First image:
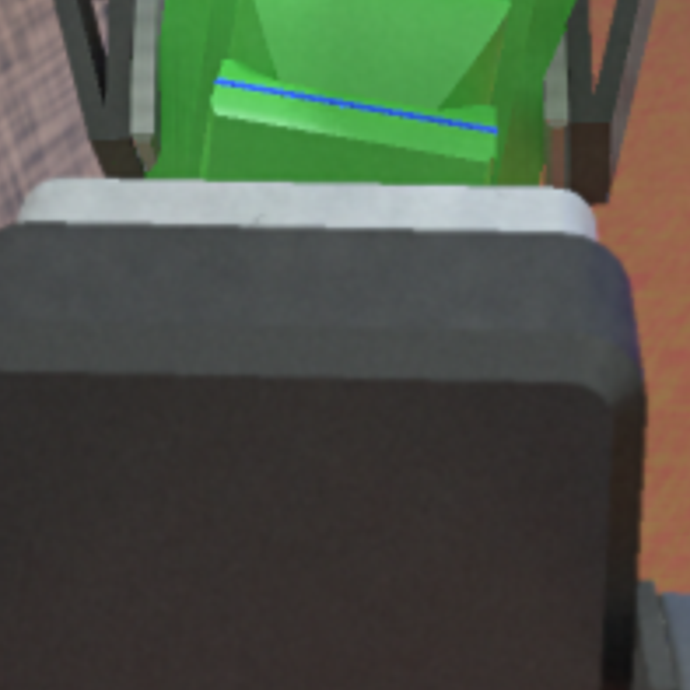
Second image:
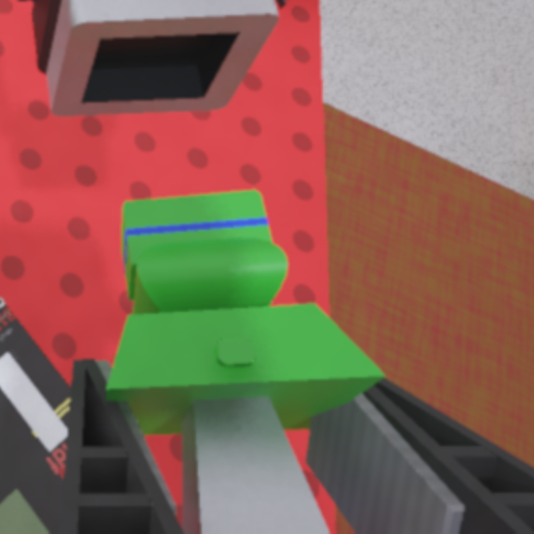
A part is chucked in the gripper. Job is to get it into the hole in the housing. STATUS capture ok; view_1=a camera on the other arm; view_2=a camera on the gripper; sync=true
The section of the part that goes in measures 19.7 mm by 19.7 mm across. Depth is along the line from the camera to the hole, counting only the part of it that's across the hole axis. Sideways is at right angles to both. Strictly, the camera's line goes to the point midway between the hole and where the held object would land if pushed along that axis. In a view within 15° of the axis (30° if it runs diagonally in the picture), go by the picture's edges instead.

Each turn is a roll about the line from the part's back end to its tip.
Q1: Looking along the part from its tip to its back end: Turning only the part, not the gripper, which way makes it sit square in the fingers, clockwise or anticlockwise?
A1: anticlockwise
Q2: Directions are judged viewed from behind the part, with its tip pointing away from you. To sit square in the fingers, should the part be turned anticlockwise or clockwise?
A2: clockwise
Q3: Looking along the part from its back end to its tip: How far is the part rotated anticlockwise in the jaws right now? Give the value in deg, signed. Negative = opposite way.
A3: 13
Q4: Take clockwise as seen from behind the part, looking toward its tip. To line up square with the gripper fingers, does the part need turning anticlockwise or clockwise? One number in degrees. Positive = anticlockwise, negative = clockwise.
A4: -13
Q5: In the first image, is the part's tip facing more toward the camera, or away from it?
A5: toward
